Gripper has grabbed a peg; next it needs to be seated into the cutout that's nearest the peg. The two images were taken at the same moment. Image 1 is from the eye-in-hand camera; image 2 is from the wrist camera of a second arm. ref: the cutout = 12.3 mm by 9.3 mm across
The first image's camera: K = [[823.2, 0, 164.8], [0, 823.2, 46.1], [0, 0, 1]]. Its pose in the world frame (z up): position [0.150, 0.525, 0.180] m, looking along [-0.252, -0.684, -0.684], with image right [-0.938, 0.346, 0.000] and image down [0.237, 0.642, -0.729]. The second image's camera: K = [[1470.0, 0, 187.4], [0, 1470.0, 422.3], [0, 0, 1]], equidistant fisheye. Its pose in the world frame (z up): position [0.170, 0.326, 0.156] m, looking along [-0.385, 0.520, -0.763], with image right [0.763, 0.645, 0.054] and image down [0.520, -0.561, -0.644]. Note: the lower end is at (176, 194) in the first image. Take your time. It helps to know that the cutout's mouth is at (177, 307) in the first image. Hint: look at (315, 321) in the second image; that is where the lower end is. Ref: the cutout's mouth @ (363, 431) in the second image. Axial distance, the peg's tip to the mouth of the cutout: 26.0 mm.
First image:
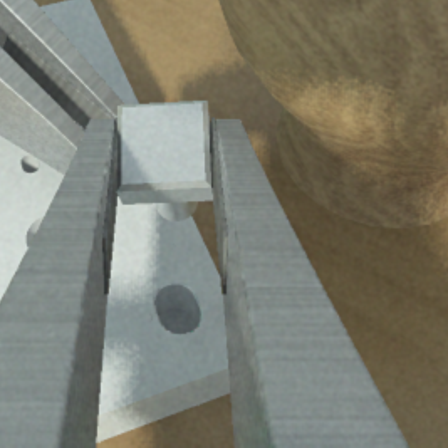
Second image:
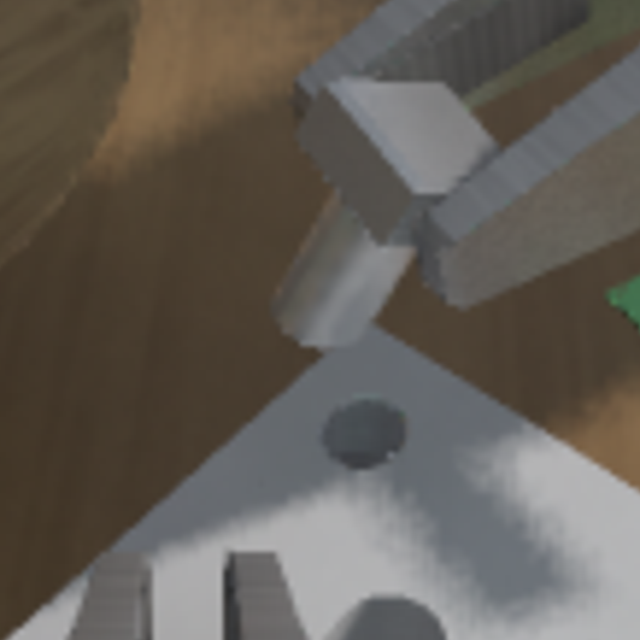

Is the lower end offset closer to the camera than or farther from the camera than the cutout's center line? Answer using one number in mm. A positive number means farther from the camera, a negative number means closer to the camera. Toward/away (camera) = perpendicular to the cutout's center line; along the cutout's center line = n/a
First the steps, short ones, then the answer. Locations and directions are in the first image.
The first image: lower end at (176, 194), cutout at (177, 307)
The second image: lower end at (315, 321), cutout at (363, 431)
Let g be the gap along the axis, d the offset away from the first image's camera, and s the offset to the right in the first image
s ≈ -0.6 mm
In the first image it looks 22.7 mm out along the axis: 0.49 g + 0.87 d = 22.7
In the second image it looks 10.9 mm out along the axis: 0.66 g - 0.51 d + 0.56 s = 10.9
Solving: g = 25.9 mm, d = 11.5 mm
Final answer: 11.5
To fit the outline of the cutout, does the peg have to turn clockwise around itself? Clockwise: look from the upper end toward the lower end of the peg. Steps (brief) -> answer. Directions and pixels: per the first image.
Across its lower end, its midline runs from (158, 195) to (194, 193)
Matched to the cutout, that would run from (159, 201) to (193, 187)
So it's rolled about 20° clockwise
Final answer: no
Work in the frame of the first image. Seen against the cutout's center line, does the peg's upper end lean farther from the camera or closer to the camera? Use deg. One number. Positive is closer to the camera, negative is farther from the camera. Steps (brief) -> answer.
Lower end at (176, 194)
20 mm back along its center line: (167, 160)
If it were straight, that would be at (177, 131)
The difference has a component of 24.8 px closer to the camera
At about 4.04 px/mm, that's 24.8 / 4.04 = 6.1 mm
Its upper end leans asin(6.1 / 20) = 18° that way, so its lower end points farther from the camera
Final answer: 18
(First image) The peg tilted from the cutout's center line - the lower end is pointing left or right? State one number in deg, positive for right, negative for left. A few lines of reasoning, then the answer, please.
Lower end at (176, 194)
20 mm back along its center line: (167, 160)
If it were straight, that would be at (177, 131)
The difference has a component of 9.7 px left
At about 5.23 px/mm, that's 9.7 / 5.23 = 1.9 mm
Its upper end leans asin(1.9 / 20) = 5° that way, so its lower end points right
Final answer: 5
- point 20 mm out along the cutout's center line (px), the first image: (178, 257)
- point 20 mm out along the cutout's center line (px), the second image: (388, 323)
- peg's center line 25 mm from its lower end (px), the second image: (417, 153)
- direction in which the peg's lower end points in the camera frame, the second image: [-0.37, 0.65, 0.67]
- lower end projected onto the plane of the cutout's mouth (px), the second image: (290, 465)
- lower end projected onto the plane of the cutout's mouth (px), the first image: (175, 262)
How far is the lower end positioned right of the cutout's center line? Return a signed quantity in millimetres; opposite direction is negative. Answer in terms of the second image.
-8.3
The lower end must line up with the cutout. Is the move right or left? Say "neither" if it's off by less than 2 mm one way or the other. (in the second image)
right
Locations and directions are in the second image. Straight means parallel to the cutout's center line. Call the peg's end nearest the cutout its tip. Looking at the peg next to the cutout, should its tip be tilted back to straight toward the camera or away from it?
Its tip should be tilted back away from the camera.
